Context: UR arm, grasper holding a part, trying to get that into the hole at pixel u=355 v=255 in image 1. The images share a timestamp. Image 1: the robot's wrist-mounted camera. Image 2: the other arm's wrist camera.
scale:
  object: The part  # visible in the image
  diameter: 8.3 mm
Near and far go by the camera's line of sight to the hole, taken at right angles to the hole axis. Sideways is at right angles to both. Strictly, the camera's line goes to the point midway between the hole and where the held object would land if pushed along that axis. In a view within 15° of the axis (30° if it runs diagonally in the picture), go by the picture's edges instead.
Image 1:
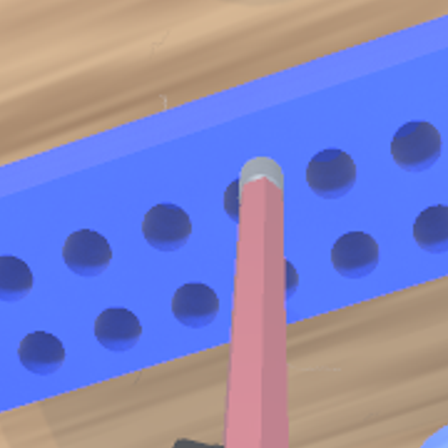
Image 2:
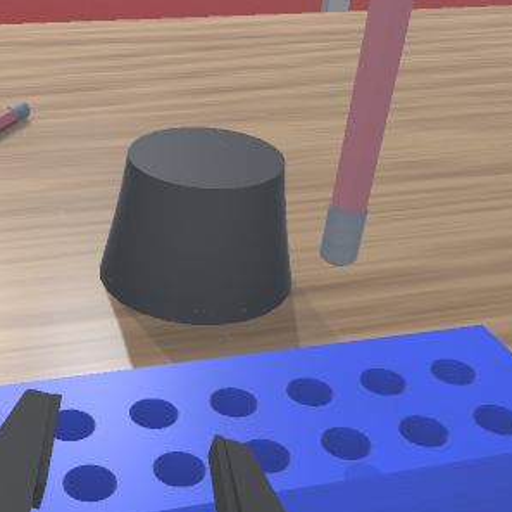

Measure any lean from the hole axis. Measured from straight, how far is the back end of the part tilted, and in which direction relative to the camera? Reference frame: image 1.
3°, away from the camera

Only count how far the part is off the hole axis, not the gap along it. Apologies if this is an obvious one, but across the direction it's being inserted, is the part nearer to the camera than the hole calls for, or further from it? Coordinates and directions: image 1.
nearer

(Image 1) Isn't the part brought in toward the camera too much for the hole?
Yes

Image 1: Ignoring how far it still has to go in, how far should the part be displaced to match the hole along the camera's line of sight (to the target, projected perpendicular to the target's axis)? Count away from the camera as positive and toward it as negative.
+27 mm

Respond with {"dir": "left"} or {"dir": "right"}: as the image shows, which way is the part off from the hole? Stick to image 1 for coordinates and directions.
{"dir": "left"}

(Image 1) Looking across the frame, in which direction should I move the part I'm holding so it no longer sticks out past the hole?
To the right.
